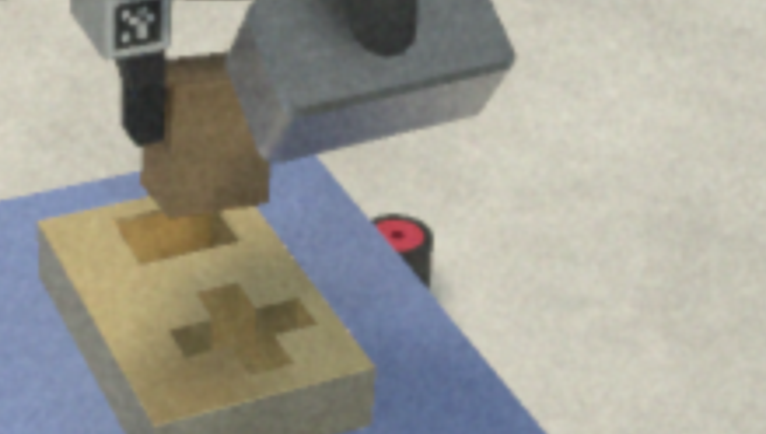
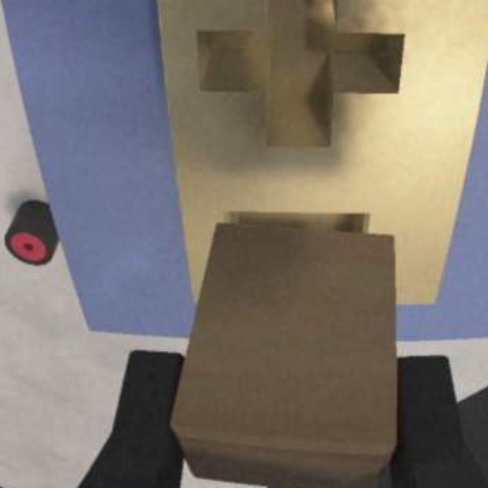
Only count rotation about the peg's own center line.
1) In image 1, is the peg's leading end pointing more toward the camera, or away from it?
away
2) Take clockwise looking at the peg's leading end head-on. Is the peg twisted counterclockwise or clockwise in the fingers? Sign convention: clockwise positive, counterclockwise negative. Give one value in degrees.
0
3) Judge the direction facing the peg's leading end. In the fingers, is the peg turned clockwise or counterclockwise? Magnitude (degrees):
0°
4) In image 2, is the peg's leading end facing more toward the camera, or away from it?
away
